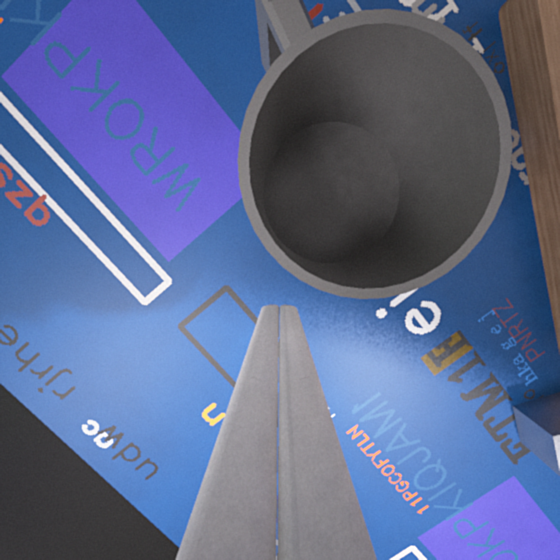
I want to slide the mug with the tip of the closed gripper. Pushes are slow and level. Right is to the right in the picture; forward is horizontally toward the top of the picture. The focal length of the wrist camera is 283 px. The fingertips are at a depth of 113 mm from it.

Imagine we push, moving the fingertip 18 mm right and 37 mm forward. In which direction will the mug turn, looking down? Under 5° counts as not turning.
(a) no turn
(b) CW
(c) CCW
a

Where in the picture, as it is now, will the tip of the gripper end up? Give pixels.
(325, 219)

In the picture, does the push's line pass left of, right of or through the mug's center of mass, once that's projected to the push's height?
Through it

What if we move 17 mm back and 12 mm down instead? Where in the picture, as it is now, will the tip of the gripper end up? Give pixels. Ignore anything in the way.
(279, 342)

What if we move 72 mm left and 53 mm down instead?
(156, 287)

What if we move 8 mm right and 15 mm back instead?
(298, 348)
